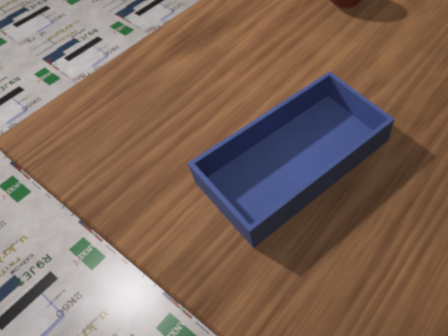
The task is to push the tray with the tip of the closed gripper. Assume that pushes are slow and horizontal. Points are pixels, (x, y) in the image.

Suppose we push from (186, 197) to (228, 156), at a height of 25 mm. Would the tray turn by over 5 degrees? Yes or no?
Yes
